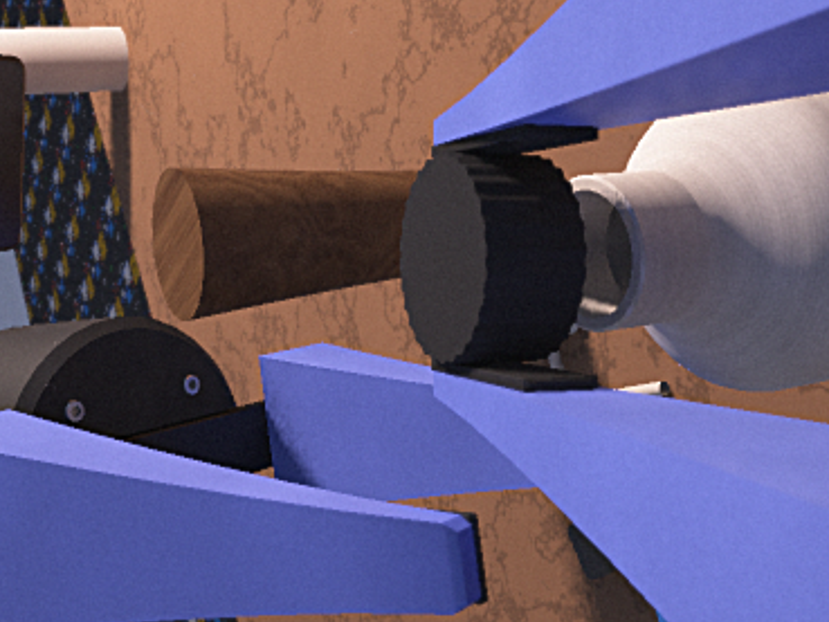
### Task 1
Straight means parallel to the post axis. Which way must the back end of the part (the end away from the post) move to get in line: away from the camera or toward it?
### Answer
Toward it
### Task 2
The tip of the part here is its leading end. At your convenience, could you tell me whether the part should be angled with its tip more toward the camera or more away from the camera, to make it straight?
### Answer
Away
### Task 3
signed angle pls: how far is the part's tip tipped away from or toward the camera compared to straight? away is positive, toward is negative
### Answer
-7.8°
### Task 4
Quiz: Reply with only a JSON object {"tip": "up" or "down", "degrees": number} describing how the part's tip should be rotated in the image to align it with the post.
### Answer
{"tip": "up", "degrees": 5.8}
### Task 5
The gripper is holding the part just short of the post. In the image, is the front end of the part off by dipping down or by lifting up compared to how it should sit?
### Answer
down
